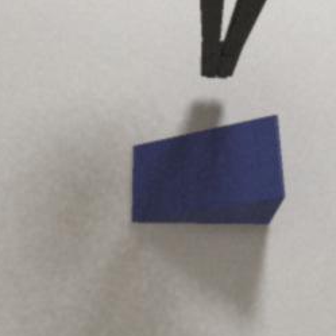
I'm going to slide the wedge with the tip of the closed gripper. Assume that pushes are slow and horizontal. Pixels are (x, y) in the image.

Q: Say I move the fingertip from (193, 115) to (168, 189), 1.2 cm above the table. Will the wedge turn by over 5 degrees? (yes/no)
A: yes
